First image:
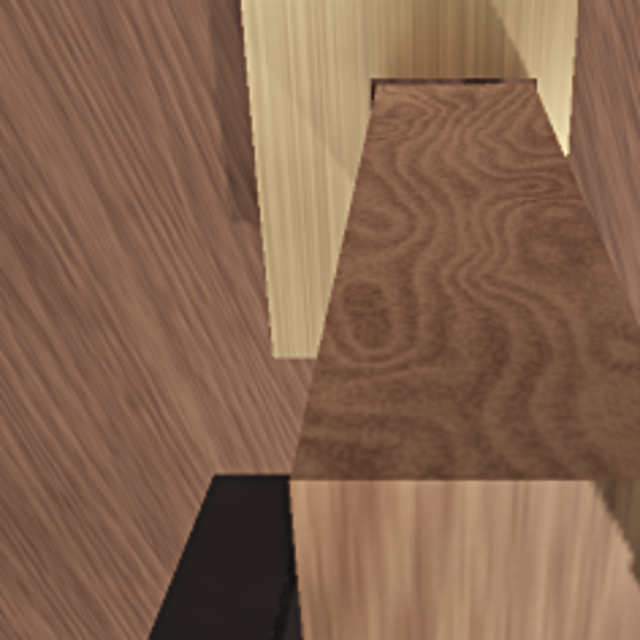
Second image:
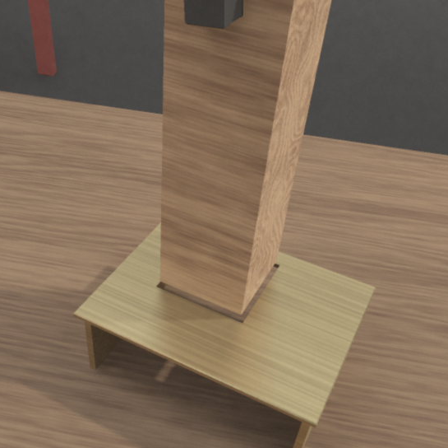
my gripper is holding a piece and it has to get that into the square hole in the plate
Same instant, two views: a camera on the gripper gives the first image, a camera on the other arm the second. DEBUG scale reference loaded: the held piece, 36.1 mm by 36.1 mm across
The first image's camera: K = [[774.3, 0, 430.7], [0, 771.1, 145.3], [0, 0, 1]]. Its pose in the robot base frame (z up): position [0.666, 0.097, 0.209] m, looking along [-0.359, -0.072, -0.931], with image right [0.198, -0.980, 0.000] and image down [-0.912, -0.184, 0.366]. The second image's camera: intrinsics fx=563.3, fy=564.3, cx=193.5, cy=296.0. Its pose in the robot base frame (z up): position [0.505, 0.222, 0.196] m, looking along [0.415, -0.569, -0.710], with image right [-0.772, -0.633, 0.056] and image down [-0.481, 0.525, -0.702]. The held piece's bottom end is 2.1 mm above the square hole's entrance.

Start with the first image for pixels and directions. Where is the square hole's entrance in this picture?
[452, 155]
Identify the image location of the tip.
[454, 157]
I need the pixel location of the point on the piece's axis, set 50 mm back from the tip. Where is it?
[463, 263]
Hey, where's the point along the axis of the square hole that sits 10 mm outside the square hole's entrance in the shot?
[453, 171]
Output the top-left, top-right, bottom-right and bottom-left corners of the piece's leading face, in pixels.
[377, 84], [534, 84], [527, 224], [380, 224]
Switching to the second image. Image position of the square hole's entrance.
[219, 275]
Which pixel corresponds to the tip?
[219, 270]
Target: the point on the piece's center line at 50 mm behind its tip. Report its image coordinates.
[232, 165]
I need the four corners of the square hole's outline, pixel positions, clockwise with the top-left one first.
[199, 234], [280, 265], [242, 323], [155, 286]
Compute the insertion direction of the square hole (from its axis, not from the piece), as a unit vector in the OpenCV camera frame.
[-0.06, 0.70, 0.71]
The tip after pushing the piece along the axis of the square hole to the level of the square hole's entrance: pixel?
[219, 274]
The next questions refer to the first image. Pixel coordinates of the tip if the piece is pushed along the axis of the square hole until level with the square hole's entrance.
[454, 153]
